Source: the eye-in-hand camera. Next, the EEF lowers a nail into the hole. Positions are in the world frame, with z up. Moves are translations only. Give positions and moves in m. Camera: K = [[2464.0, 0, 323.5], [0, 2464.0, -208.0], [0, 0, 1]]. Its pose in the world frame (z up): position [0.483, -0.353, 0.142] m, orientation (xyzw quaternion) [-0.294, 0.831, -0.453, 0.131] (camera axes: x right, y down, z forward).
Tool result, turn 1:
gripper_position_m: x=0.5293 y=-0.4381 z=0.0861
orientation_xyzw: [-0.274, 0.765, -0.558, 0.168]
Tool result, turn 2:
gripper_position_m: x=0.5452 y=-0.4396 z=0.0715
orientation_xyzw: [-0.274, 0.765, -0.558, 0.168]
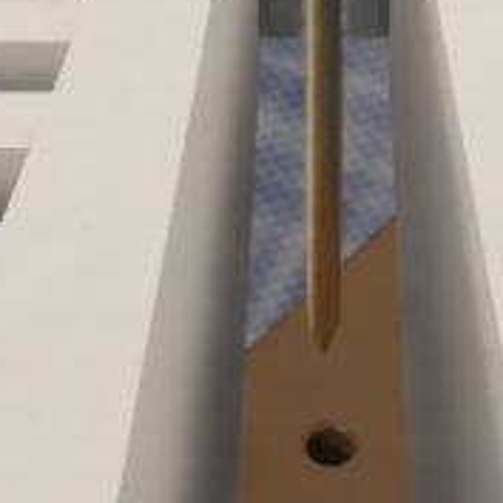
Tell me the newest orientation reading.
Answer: [-0.274, 0.765, -0.558, 0.168]
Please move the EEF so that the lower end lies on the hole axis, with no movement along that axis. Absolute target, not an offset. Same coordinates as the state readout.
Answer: x=0.5426 y=-0.4371 z=0.0715
